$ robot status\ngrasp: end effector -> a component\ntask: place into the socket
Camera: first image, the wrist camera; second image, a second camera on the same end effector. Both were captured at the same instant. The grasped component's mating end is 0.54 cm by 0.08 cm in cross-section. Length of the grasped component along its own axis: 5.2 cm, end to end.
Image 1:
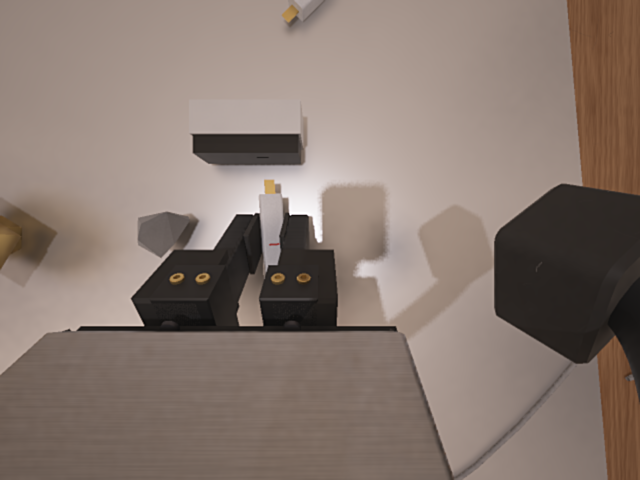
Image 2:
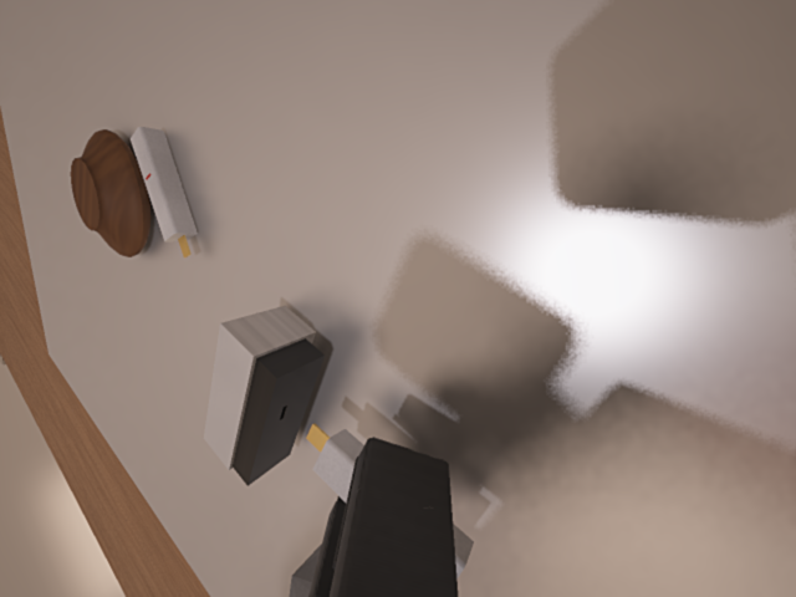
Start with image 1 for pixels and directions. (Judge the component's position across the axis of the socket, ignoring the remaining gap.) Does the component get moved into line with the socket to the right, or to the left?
left
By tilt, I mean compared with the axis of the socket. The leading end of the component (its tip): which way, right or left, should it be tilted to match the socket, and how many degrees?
Right, 4°
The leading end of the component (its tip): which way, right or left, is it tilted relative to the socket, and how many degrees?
Left, 4°
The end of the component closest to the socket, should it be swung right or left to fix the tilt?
It should be swung right.
